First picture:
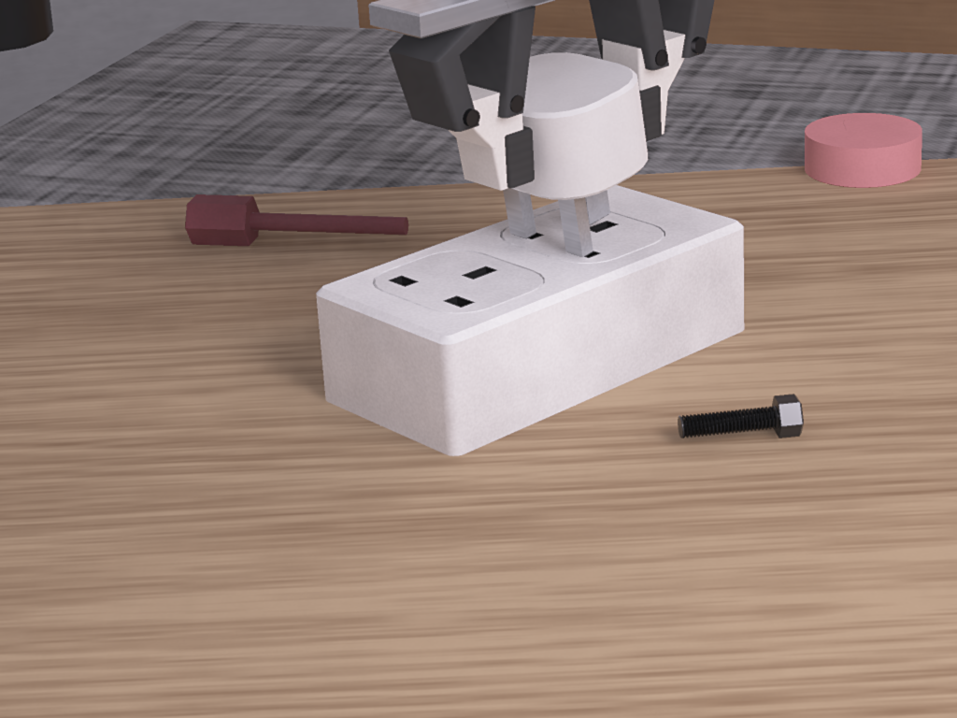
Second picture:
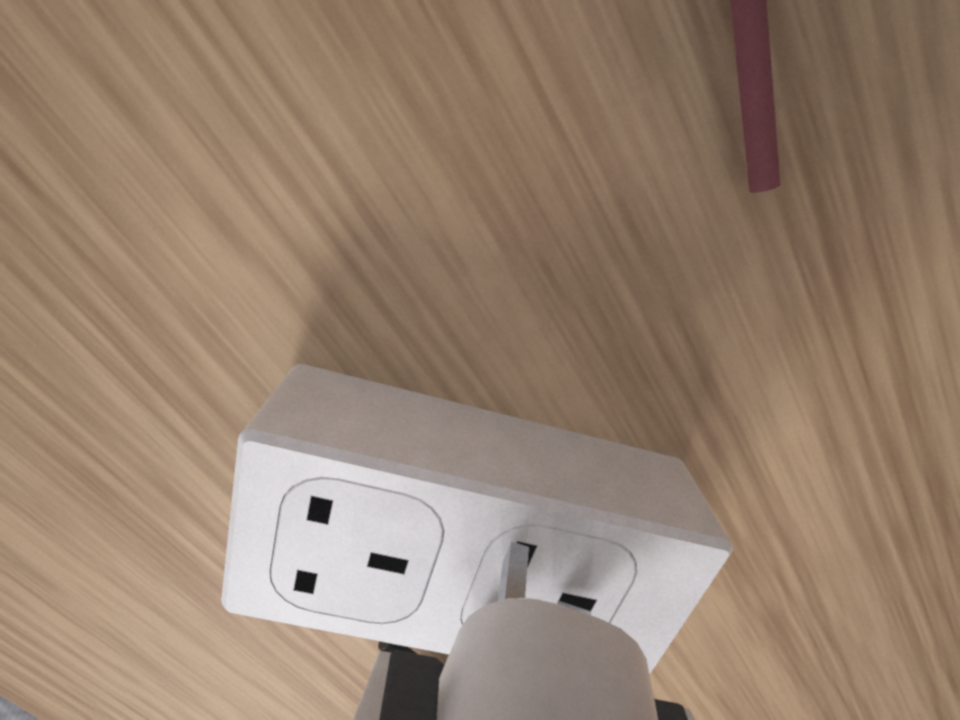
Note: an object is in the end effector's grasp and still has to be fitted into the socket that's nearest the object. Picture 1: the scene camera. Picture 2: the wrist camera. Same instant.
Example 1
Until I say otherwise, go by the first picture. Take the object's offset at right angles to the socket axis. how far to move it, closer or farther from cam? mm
farther, 1 mm

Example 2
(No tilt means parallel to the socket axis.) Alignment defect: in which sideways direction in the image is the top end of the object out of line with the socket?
Left

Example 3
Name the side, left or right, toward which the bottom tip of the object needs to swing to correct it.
left

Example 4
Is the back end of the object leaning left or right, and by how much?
Left, 6°

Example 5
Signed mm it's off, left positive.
2 mm

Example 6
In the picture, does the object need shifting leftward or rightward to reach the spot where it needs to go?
It needs shifting rightward.

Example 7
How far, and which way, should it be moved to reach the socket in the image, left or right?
2 mm right

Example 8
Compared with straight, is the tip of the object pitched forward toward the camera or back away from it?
The tip is pitched back away from the camera.
